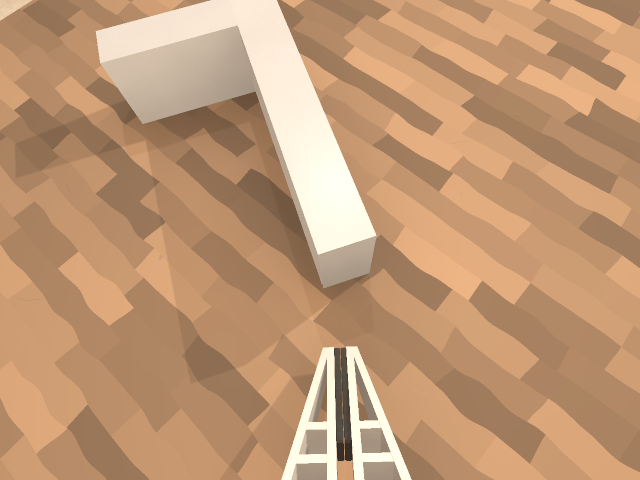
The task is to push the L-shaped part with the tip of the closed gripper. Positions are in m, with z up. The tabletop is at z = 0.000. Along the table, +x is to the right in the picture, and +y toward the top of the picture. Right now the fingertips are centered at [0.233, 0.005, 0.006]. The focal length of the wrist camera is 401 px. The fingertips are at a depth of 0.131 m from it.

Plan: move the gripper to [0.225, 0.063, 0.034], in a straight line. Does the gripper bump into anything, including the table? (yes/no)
yes
